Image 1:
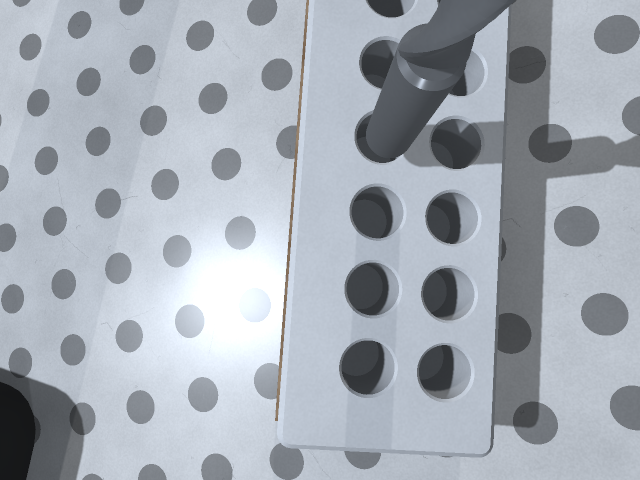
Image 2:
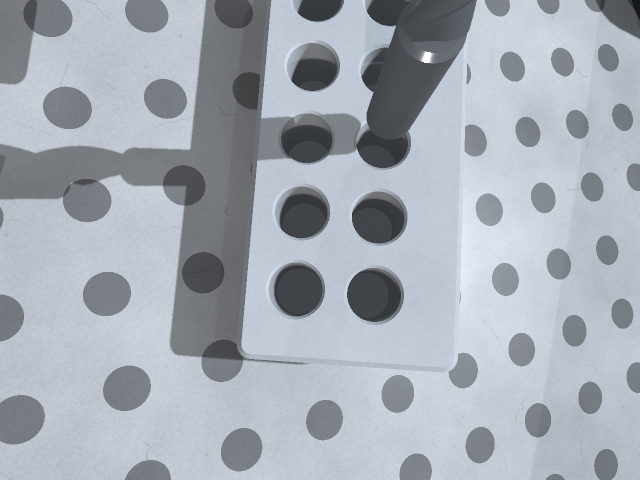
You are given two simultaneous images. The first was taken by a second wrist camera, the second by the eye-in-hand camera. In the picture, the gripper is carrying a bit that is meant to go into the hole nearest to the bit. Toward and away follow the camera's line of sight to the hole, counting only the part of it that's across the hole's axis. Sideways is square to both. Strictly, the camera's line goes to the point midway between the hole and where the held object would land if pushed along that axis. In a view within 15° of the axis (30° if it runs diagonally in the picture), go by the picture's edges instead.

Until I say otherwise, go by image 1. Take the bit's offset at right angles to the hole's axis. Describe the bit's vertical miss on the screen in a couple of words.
Too far down
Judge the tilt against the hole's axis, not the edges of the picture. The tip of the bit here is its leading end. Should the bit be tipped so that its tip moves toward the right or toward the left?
Its tip should move toward the left.
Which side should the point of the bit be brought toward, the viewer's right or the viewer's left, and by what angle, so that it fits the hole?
The viewer's left, 2°
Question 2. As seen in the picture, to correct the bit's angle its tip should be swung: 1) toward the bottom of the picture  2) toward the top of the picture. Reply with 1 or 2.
2
